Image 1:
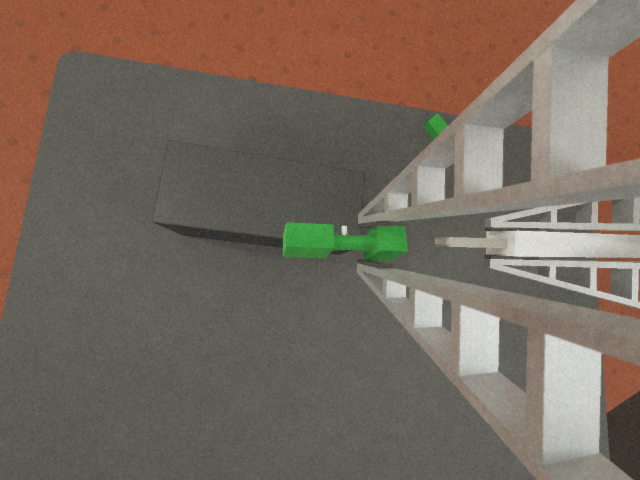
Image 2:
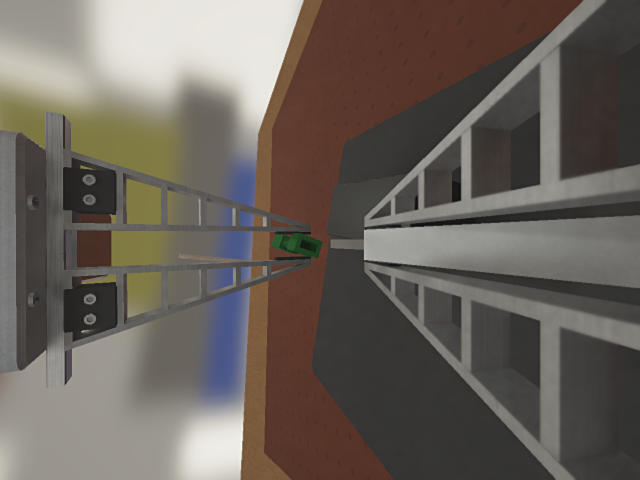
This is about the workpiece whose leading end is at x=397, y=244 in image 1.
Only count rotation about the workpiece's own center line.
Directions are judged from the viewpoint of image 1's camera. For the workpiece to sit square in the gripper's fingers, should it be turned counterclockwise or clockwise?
Clockwise
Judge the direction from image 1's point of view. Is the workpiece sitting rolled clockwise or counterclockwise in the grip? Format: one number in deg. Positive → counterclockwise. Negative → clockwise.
19
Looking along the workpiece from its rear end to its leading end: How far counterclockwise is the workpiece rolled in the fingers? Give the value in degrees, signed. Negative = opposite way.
19
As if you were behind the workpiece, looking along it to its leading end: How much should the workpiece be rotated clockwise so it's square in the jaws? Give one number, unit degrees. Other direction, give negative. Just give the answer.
19
